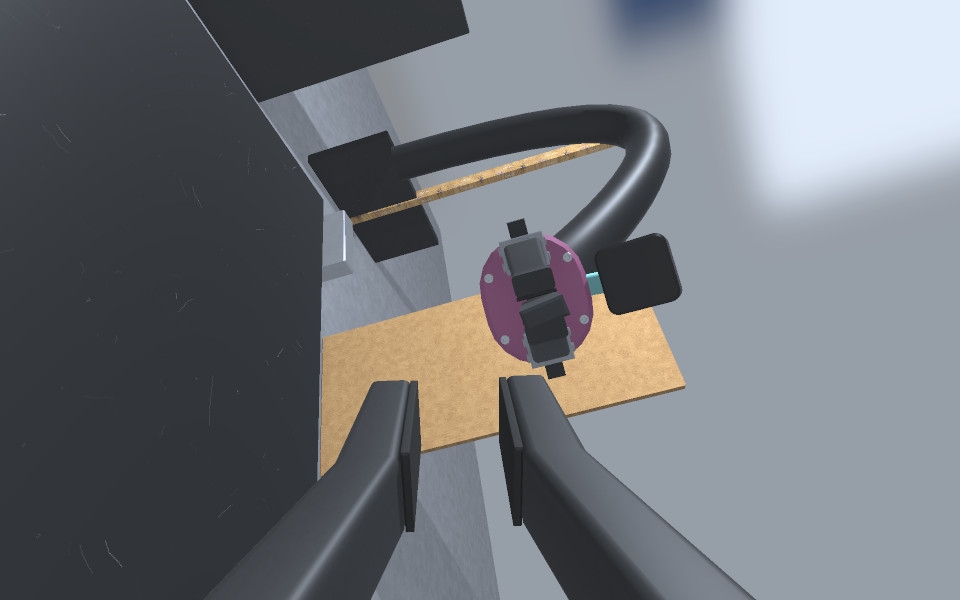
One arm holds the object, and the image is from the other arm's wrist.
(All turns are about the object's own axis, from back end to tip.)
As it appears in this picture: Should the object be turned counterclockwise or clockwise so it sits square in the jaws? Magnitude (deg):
clockwise, 8°

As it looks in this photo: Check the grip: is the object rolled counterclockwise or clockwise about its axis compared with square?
counterclockwise

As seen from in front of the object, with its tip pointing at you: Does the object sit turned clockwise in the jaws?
no
